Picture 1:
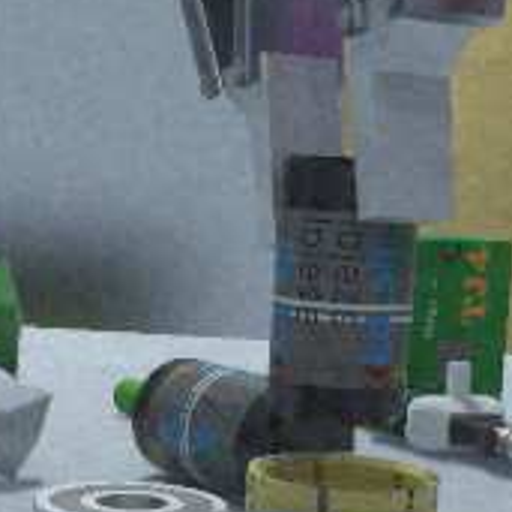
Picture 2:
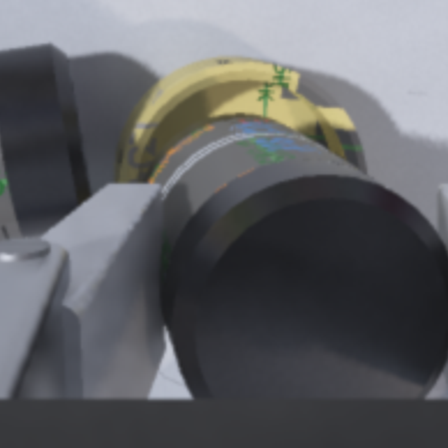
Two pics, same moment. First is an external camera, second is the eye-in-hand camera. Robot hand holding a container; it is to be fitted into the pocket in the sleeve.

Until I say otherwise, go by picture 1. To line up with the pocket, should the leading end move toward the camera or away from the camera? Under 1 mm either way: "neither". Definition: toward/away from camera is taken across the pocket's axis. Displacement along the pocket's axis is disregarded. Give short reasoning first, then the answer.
Picture 1: leading end at (334, 416), pocket at (343, 471)
Picture 2: leading end at (235, 208), pocket at (246, 187)
Let g be the gap along the axis, d the offset away from picture 1's camera, and s the offset to the right in picture 1
s ≈ -2.8 mm
In picture 1 it looks 11.6 mm out along the axis: 0.98 g + 0.19 d = 11.6
In picture 2 it looks 1.2 mm out along the axis: 0.26 g - 0.93 d - 0.25 s = 1.2
Solving: g = 11.3 mm, d = 2.6 mm
=> toward
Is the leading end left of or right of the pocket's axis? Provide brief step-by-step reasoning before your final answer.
Leading end at (334, 416), pocket at (343, 471)
Gap along the axis ≈ 11.3 mm
Pushed straight in, it lands at (331, 467)
Its miss has a component of 12.8 px left
Scale that way ≈ 4.61 px/mm
Offset = 12.8 / 4.61 = 2.8 mm
=> left
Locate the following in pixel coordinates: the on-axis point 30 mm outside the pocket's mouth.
(353, 332)
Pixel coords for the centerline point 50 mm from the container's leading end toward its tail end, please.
(350, 183)
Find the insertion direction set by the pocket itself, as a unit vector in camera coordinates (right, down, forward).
[-0.06, 0.99, 0.13]
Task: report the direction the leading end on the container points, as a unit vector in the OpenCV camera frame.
[-0.06, 0.99, 0.13]
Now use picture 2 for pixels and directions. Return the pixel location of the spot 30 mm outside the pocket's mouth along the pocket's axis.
(284, 230)
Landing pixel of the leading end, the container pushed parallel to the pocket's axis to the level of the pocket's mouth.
(224, 193)
